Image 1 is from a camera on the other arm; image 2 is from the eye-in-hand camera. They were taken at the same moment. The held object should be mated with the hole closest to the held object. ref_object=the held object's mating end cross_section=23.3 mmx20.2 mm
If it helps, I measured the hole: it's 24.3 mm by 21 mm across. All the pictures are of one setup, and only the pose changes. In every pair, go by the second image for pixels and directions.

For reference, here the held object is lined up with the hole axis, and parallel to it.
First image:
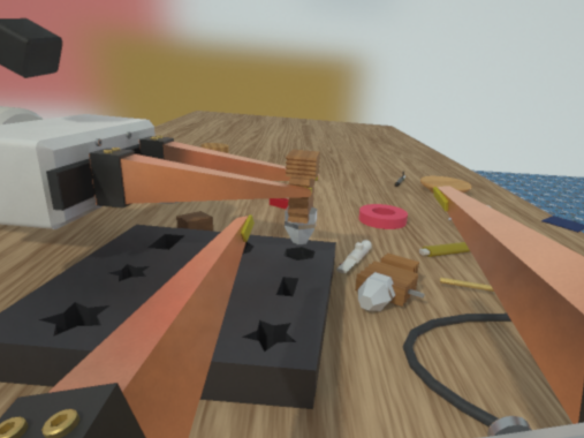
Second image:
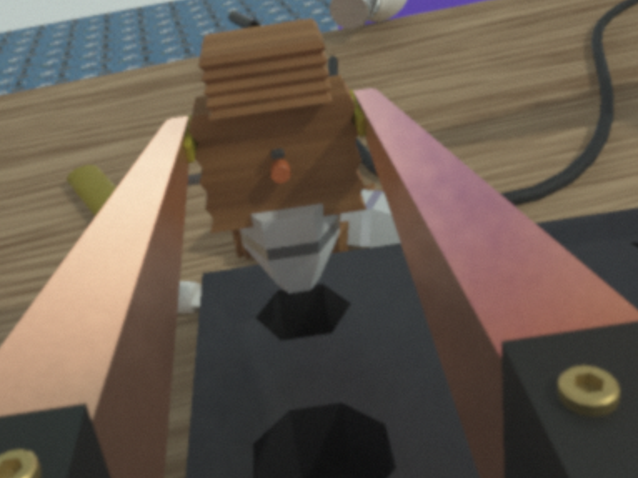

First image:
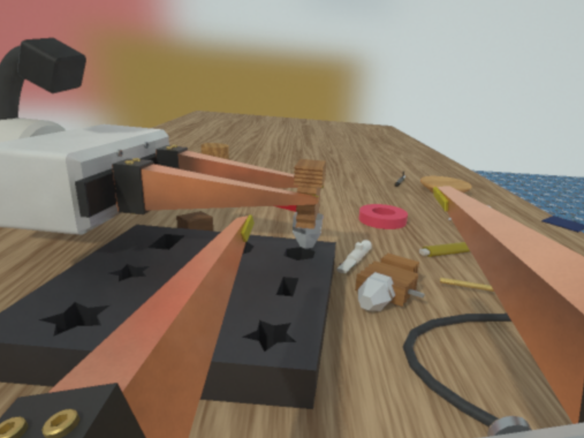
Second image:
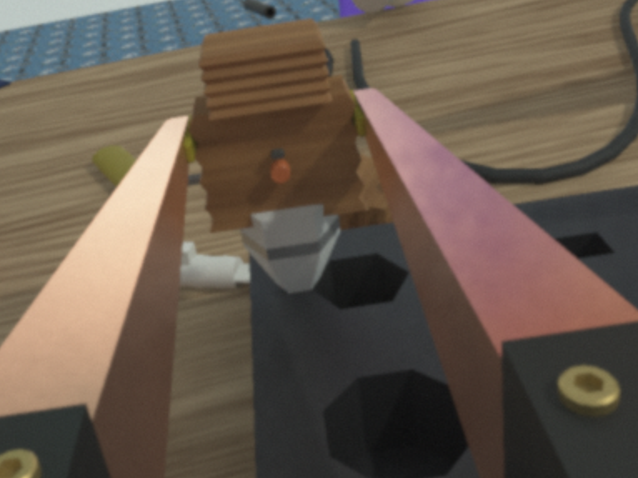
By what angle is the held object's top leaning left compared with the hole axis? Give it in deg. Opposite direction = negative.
0

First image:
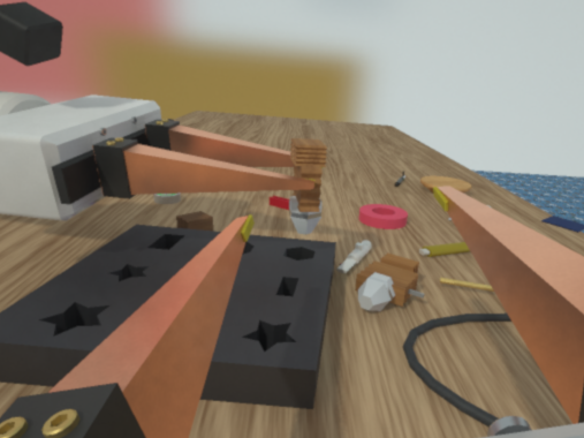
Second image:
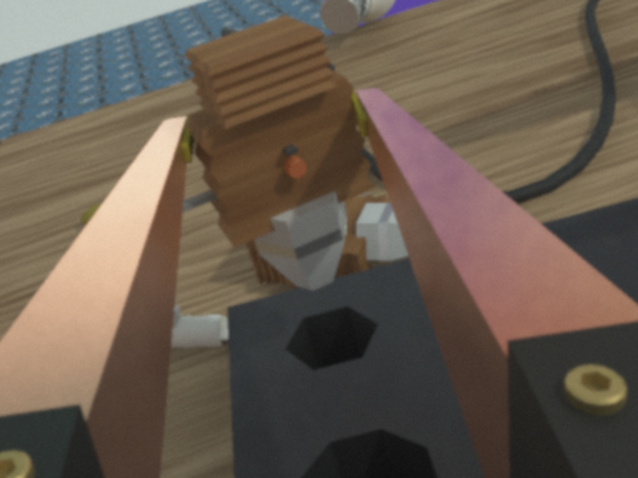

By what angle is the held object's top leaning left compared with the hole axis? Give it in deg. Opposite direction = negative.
0

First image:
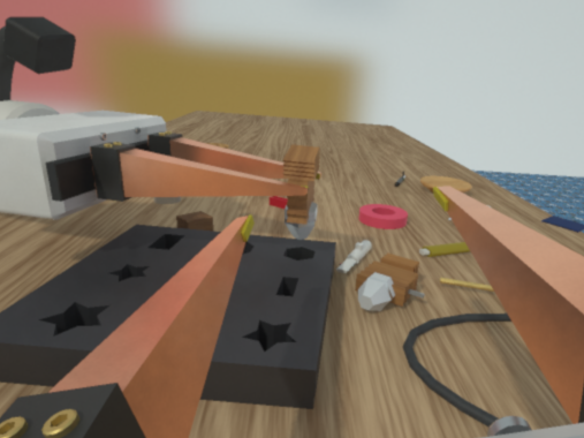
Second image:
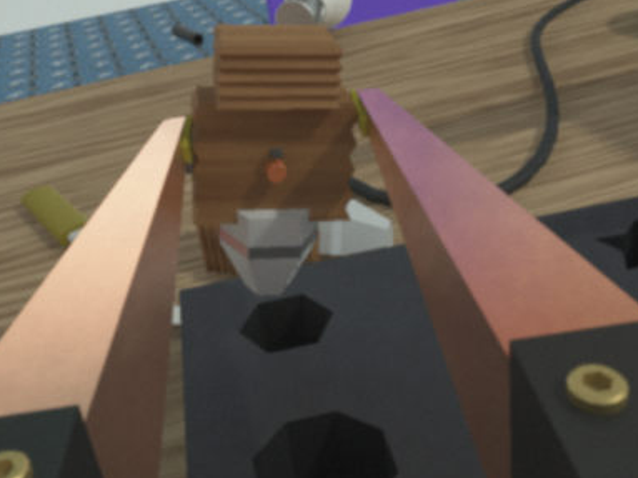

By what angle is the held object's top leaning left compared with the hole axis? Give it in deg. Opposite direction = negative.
-10
